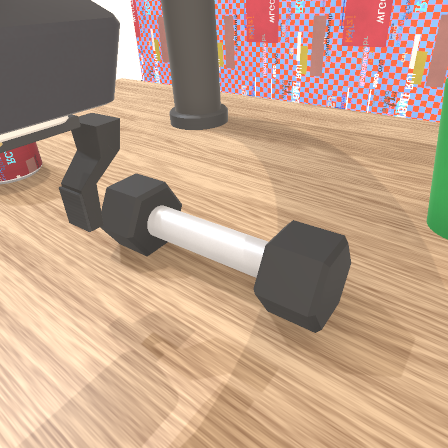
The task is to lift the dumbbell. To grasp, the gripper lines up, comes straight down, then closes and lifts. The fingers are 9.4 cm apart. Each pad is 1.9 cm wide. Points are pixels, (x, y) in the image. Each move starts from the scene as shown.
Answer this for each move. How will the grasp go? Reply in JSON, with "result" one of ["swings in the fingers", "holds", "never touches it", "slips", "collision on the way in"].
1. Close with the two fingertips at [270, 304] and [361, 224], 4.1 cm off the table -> {"result": "slips"}
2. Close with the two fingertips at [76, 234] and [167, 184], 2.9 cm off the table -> {"result": "slips"}
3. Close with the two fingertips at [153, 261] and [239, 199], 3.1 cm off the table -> {"result": "slips"}
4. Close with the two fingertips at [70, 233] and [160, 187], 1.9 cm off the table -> {"result": "never touches it"}
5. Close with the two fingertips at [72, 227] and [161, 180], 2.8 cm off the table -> {"result": "slips"}
